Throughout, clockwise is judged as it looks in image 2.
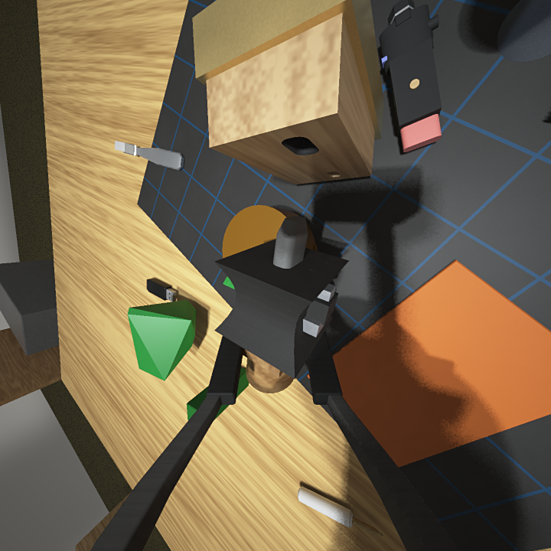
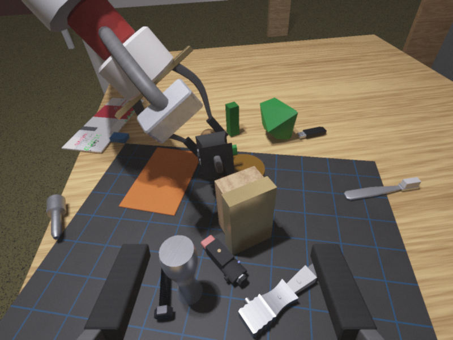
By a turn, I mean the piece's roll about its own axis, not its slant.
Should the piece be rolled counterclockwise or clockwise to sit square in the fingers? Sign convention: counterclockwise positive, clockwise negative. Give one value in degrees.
+32
